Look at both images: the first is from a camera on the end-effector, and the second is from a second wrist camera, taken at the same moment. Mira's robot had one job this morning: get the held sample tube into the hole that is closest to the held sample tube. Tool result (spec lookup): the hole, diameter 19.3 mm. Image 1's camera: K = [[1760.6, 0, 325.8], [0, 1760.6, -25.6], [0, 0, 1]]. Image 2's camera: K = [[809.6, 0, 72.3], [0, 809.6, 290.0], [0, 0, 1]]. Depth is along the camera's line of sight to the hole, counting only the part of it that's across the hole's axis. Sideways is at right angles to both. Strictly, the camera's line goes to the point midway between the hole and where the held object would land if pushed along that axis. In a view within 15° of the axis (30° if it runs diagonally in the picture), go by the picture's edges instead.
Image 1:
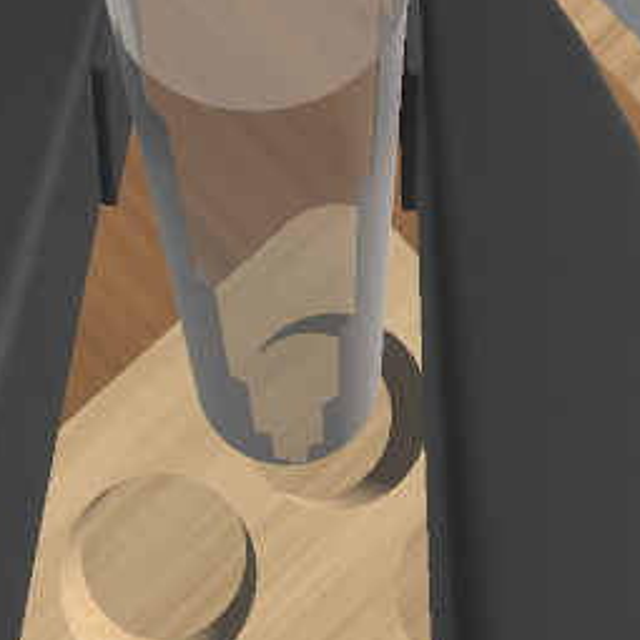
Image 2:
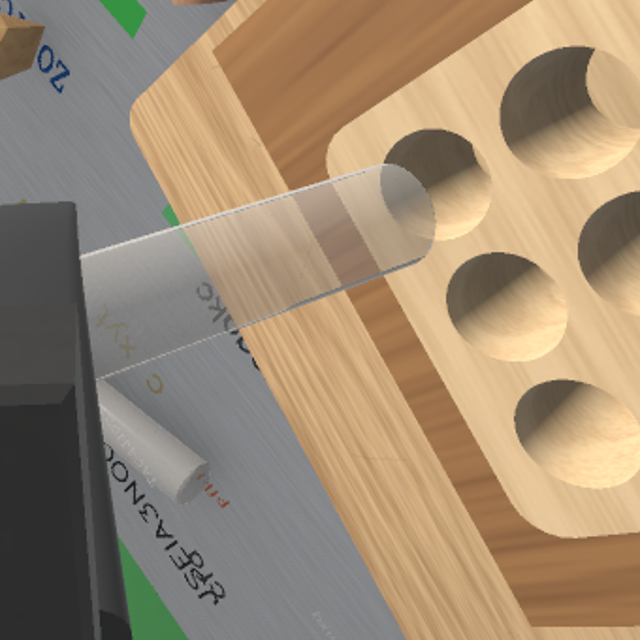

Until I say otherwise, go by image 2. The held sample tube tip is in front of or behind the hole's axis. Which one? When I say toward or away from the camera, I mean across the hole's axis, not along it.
behind
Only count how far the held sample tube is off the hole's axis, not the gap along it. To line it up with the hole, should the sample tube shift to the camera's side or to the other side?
the camera's side
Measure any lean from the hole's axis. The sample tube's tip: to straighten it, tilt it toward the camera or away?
Away, by 14.3°.
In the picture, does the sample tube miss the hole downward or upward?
It misses downward in the picture.
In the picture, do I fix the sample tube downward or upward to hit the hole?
Fix it upward in the picture.
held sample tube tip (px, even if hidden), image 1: (288, 375)
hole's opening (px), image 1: (334, 410)
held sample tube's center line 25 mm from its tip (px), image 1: (281, 287)
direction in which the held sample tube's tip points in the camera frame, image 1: [0.00, 0.50, 0.87]
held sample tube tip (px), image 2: (396, 214)
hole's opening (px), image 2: (433, 185)
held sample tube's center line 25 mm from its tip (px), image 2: (279, 253)
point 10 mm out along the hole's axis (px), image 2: (403, 200)
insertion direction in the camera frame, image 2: [0.75, -0.32, 0.58]
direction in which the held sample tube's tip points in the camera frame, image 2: [0.89, -0.29, 0.35]
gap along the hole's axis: 4.4 mm
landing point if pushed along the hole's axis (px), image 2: (409, 207)
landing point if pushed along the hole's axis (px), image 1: (285, 377)
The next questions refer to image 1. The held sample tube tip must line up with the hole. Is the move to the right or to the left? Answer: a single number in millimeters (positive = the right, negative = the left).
4.9
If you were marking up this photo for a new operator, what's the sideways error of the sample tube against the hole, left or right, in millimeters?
Left, 4.9 mm
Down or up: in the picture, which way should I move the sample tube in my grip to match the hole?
down
